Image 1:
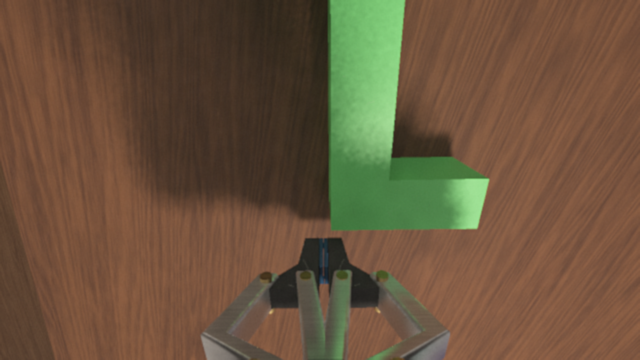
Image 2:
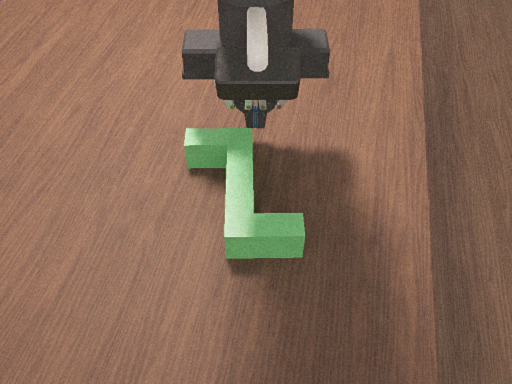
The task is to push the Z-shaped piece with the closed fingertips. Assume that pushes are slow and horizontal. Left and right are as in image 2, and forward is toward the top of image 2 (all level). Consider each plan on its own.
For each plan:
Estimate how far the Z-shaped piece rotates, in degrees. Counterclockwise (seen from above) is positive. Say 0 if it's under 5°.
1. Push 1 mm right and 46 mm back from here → 0
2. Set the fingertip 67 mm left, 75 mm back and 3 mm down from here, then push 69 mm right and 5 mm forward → -14
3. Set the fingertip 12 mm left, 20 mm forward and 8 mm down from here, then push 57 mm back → 0
